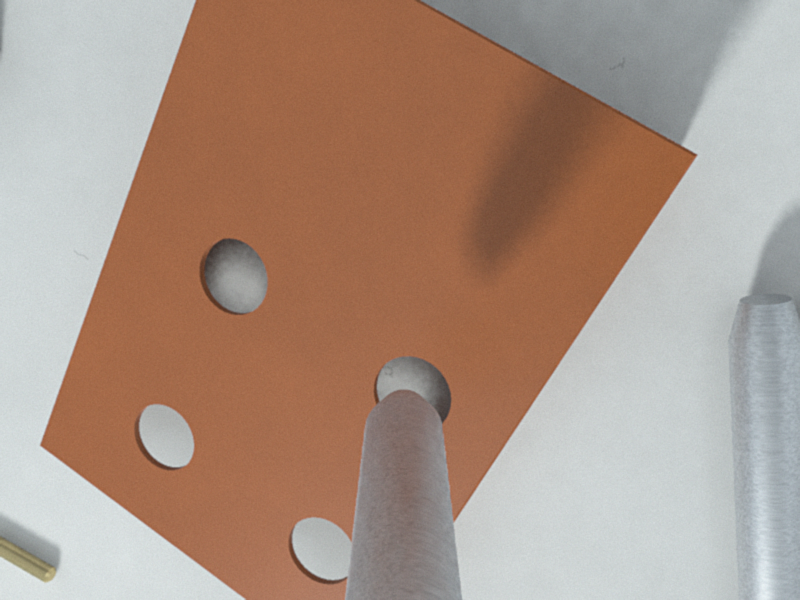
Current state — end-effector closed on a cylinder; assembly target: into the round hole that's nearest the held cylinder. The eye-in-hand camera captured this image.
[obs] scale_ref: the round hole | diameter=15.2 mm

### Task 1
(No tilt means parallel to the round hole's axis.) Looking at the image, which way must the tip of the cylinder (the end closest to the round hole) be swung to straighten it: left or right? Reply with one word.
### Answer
right
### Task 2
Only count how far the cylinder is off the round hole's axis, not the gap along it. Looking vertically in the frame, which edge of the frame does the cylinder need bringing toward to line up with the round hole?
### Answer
The bottom edge
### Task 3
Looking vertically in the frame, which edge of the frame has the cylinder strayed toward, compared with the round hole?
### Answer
The top edge
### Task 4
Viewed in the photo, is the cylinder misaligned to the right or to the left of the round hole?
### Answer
Right
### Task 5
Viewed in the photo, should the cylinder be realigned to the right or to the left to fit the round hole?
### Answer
Left
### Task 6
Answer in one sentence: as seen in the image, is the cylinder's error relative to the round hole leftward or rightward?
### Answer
Its error is rightward.
